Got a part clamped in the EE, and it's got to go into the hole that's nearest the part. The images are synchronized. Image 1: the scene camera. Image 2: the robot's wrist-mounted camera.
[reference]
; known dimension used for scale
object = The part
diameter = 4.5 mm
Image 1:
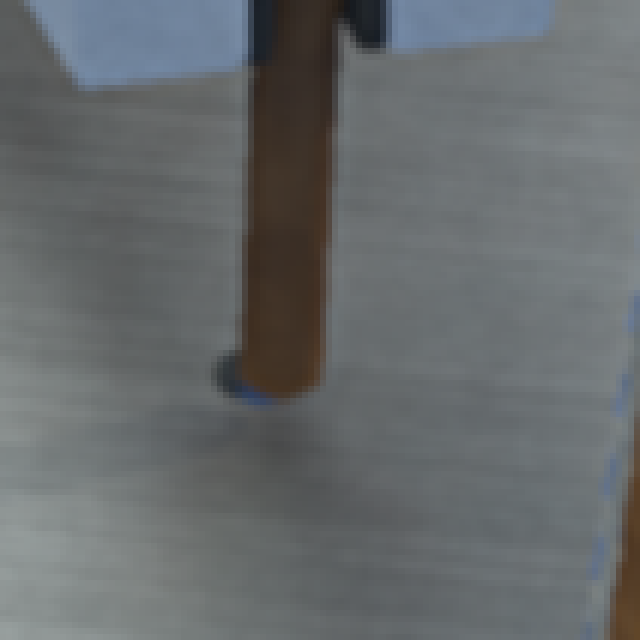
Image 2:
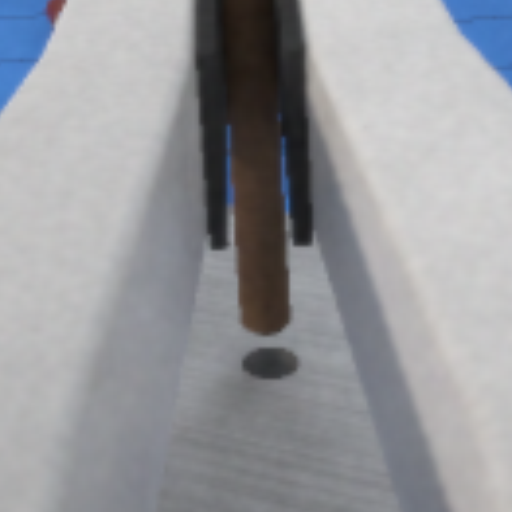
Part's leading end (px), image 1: (280, 383)
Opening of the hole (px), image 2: (270, 362)
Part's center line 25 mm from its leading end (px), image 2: (250, 65)
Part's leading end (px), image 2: (266, 326)
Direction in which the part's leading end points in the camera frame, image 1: [-0.09, 0.79, 0.61]
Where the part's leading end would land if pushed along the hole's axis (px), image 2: (266, 343)
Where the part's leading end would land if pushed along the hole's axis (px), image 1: (279, 409)
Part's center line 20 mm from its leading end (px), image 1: (295, 59)
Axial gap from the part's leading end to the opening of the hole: 1.7 mm
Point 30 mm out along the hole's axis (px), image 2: (252, 42)
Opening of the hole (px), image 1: (258, 375)
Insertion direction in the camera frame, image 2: [0.08, 0.95, 0.31]
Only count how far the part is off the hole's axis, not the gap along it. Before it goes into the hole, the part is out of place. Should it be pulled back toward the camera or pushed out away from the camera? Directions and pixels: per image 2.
Pulled back
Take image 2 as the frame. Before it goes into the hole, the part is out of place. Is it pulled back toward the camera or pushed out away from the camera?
Pushed out
